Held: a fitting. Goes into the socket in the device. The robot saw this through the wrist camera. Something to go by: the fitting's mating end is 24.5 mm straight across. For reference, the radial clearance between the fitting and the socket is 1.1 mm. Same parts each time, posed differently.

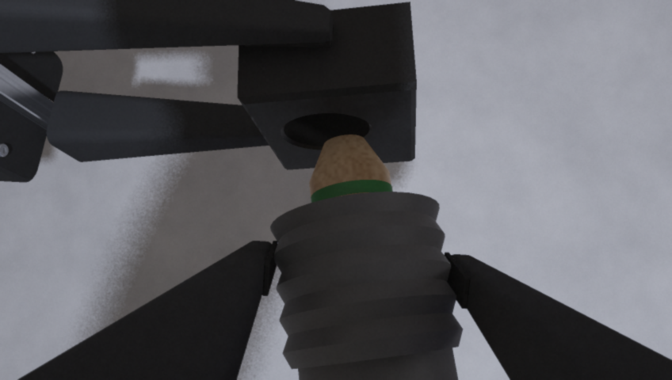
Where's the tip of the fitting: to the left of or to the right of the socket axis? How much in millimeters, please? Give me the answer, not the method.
5.3 mm right
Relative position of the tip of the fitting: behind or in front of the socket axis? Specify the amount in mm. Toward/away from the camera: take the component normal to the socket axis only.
0.3 mm behind

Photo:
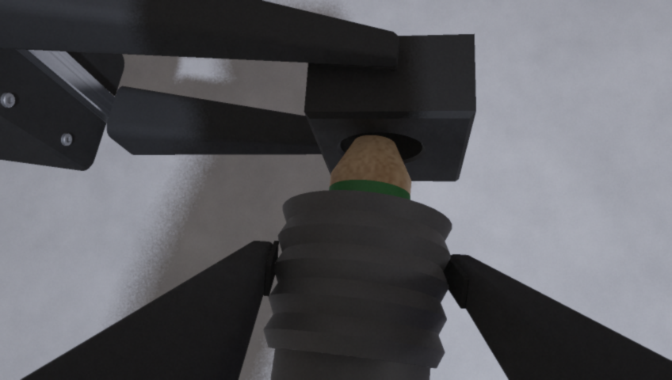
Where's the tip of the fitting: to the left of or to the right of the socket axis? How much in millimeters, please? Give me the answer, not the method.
2.1 mm left
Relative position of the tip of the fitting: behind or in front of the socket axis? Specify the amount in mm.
8.8 mm in front

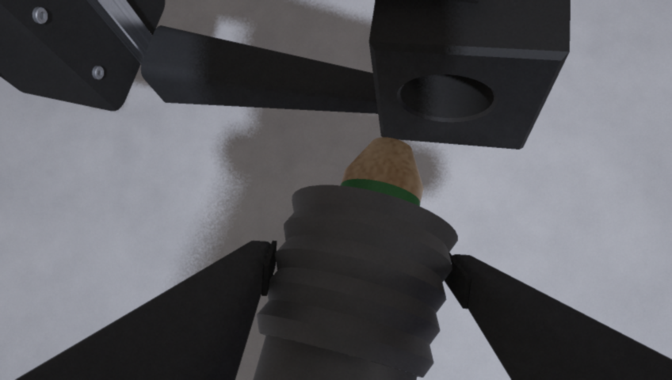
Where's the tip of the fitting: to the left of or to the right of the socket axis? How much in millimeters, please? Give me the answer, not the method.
14.4 mm left
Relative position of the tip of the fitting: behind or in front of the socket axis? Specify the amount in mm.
12.9 mm behind

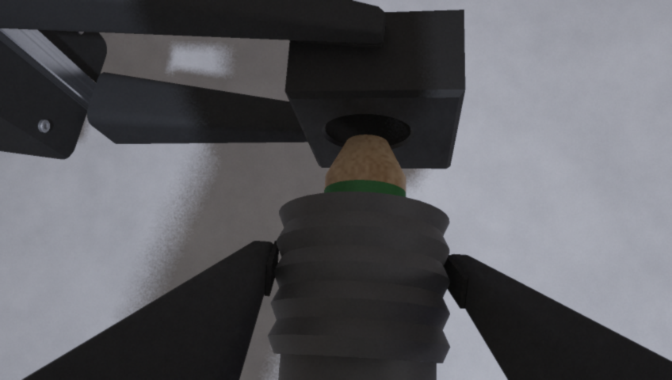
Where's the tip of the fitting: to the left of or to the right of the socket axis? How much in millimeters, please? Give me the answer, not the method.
0.0 mm
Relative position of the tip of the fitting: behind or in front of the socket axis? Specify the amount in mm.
0.0 mm

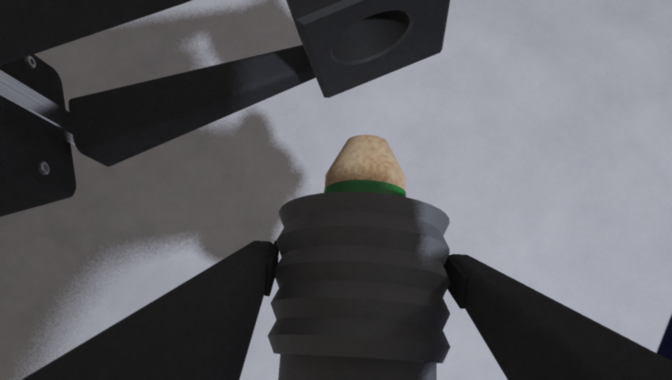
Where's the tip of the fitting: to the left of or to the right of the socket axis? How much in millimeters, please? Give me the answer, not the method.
14.3 mm left

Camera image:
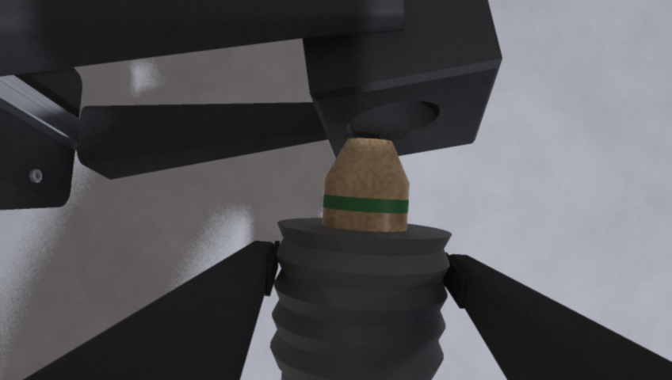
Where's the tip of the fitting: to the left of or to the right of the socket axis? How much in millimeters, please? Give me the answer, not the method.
8.1 mm left
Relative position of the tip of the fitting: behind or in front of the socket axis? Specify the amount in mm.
2.5 mm in front

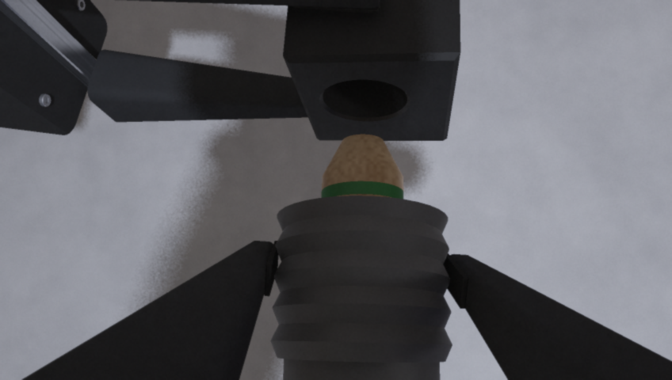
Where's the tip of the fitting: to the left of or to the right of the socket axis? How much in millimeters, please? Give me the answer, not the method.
0.0 mm
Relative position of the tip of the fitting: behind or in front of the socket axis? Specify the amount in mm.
0.0 mm

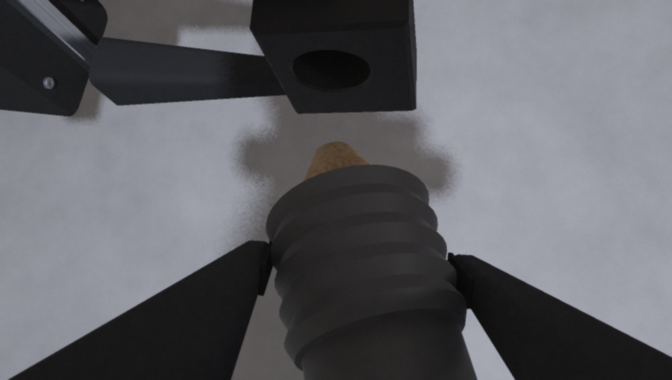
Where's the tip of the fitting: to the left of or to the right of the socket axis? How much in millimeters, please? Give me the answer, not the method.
2.2 mm right
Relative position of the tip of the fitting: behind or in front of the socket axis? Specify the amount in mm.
0.1 mm in front
